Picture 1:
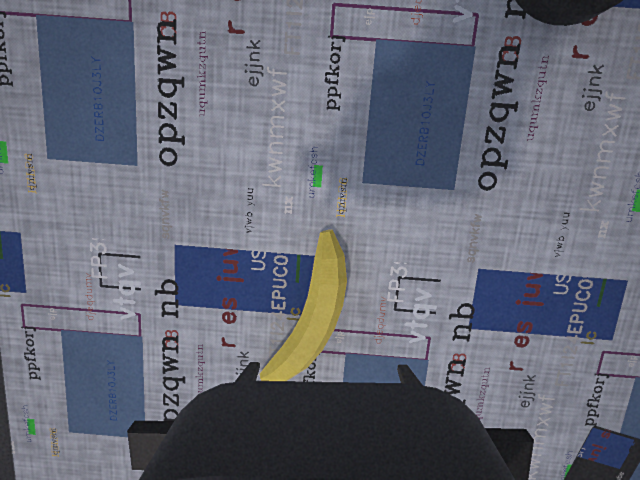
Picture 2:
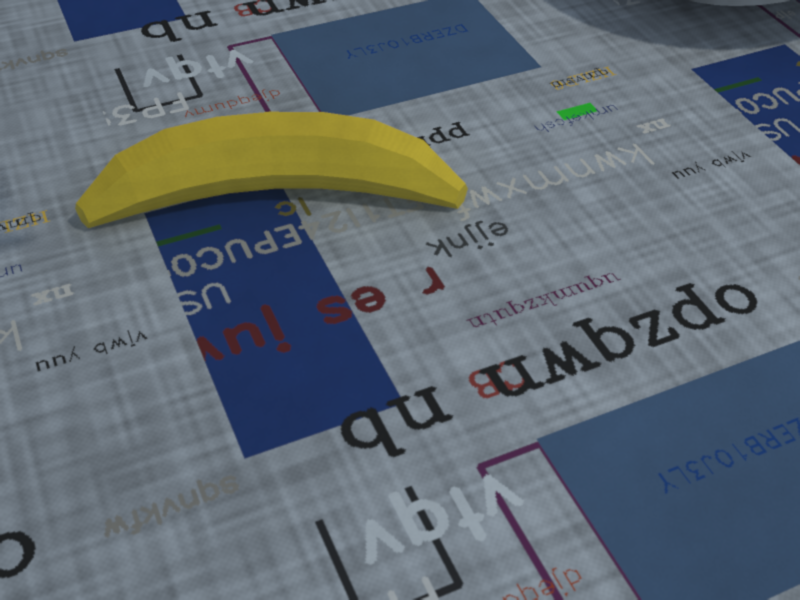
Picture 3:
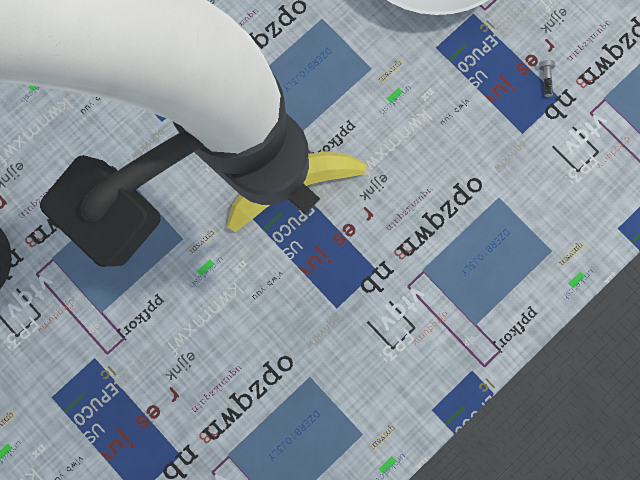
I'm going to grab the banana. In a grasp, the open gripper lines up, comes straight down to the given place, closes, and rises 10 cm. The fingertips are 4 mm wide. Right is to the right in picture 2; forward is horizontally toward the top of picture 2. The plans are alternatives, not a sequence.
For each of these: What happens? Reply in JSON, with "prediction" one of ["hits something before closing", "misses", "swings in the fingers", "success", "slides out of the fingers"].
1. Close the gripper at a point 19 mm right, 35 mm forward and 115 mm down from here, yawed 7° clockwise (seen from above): {"prediction": "hits something before closing"}
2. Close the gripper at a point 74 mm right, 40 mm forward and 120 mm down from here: {"prediction": "hits something before closing"}
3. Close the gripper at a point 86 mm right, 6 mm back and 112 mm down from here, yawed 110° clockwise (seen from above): {"prediction": "slides out of the fingers"}
